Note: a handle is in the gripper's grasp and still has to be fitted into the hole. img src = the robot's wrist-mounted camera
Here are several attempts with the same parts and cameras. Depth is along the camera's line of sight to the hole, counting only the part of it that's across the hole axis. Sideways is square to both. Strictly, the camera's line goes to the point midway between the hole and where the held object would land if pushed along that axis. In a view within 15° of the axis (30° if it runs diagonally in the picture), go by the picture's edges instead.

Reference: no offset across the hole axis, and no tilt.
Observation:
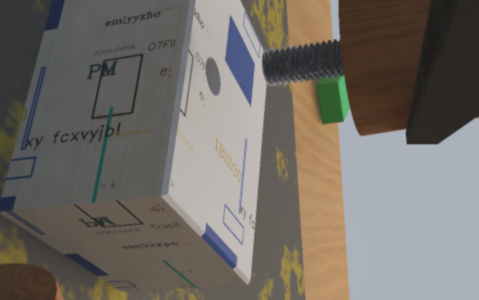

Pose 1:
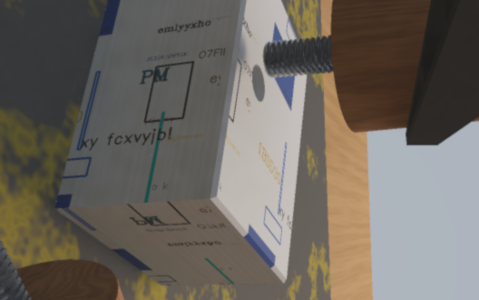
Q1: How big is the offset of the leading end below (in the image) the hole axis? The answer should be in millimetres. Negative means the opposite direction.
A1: -4.7
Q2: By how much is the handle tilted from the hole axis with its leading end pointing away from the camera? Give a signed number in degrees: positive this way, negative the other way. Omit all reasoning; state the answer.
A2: 4
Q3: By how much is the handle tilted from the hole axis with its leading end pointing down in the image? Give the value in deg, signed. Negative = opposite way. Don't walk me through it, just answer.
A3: -2
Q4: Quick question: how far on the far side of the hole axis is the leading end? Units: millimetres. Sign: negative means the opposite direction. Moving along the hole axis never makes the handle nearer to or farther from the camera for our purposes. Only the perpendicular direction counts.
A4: -4.3
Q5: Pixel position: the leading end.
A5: (269, 60)

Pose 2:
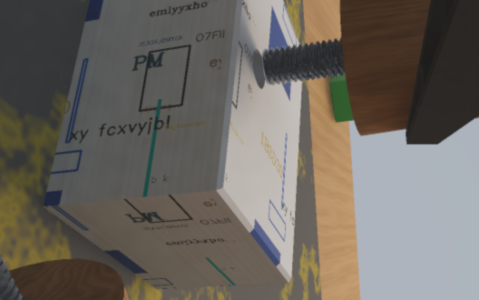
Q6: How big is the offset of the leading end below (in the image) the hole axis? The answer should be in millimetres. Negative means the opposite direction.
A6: -0.1
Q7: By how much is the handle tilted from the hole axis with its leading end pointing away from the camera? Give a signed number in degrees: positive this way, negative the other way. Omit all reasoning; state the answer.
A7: 0
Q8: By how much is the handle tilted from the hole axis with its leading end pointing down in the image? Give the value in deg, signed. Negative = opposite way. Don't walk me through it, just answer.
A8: 0
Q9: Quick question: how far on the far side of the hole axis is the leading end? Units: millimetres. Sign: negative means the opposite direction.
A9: -0.1
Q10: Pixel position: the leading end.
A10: (266, 67)

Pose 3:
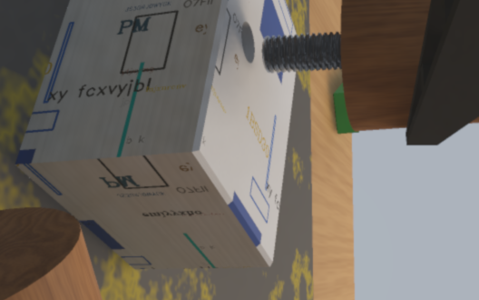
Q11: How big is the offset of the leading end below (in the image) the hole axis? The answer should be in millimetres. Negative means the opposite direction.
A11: 3.0
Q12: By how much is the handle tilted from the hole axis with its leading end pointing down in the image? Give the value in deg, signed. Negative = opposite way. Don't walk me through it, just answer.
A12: -3
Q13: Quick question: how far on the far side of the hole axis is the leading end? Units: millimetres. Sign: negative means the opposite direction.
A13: 2.5
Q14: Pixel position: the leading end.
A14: (267, 54)

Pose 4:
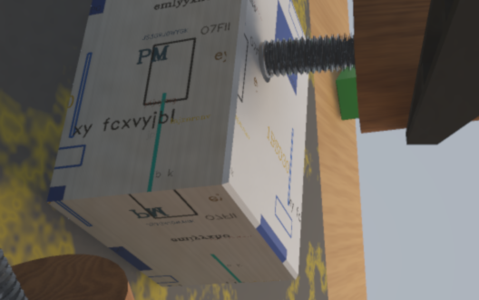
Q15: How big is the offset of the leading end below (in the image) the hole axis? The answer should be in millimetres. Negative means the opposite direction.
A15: -0.6
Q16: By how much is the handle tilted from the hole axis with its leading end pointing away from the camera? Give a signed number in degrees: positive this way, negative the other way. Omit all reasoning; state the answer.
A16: -6
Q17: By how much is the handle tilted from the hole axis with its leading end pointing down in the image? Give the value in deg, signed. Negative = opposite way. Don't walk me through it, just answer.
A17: -4
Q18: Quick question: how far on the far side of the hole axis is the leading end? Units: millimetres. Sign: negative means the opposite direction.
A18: -1.8
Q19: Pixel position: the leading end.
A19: (265, 59)

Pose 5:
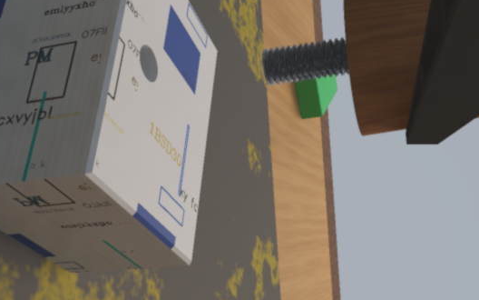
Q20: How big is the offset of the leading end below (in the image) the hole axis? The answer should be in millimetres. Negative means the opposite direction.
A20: 4.8
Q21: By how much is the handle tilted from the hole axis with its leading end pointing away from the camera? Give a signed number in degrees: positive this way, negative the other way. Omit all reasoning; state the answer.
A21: -3
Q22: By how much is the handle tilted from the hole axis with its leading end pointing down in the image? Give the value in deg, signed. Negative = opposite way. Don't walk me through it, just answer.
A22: -1
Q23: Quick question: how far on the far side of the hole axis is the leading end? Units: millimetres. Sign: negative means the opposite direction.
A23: -4.9
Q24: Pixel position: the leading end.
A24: (266, 67)

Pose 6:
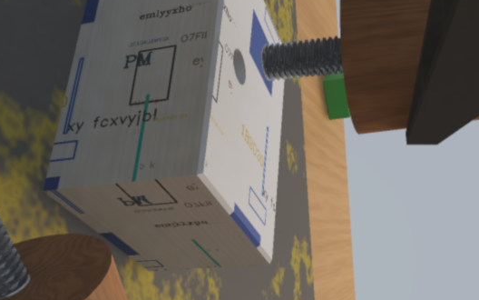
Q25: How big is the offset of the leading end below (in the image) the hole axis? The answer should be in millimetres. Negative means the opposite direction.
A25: 0.0
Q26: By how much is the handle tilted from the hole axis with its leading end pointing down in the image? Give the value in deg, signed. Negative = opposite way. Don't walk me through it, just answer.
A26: -2
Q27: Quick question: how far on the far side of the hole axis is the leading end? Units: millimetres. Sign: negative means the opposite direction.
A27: -11.7
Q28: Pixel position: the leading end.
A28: (266, 62)

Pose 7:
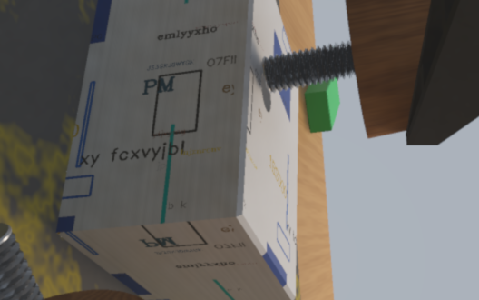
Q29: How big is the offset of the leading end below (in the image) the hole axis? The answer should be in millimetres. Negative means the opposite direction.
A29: -3.6
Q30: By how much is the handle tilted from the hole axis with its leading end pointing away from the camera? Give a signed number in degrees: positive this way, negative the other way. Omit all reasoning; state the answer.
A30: -2
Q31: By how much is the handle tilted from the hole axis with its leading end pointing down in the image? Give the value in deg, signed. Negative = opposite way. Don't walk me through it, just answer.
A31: 3
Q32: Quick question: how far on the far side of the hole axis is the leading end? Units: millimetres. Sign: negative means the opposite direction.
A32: -3.3
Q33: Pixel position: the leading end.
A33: (266, 75)
